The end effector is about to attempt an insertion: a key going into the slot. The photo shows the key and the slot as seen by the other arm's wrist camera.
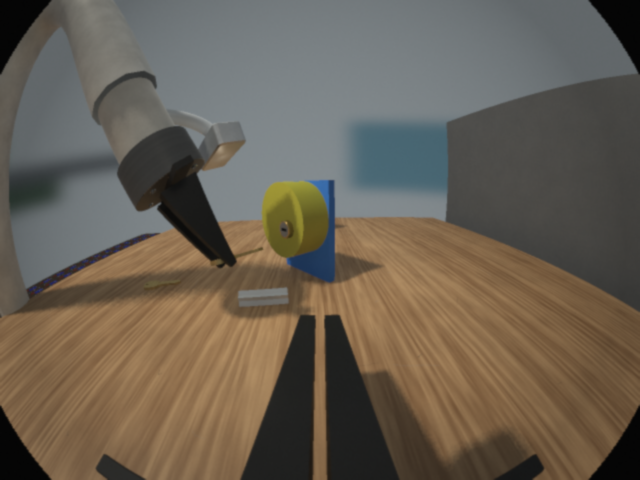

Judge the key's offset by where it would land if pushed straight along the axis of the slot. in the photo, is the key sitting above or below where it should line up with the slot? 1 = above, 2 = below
2
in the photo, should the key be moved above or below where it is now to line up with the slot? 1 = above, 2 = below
1
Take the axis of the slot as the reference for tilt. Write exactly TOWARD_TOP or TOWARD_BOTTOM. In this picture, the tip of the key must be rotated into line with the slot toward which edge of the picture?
TOWARD_BOTTOM
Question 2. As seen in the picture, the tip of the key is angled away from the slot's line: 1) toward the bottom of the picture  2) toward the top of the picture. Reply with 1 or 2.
2
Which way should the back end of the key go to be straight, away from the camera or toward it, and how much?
Away from the camera, 5 degrees.
